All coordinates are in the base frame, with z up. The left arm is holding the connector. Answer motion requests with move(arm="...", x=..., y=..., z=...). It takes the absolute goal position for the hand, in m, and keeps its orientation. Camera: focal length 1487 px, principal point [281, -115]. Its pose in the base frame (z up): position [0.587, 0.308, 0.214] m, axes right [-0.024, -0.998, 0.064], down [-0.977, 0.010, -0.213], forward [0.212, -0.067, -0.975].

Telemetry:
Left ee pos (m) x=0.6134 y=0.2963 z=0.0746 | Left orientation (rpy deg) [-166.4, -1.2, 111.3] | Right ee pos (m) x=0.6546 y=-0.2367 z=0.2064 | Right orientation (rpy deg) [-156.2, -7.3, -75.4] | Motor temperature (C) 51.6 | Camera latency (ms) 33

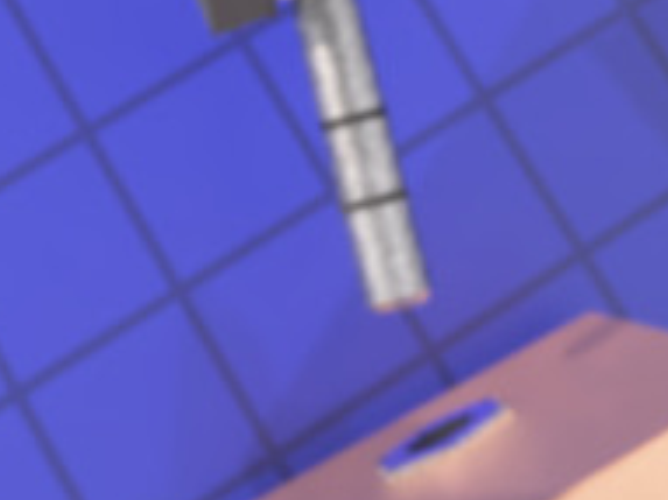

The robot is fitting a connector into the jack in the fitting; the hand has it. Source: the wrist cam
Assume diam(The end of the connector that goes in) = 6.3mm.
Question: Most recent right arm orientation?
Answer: [-156.2, -7.3, -75.4]
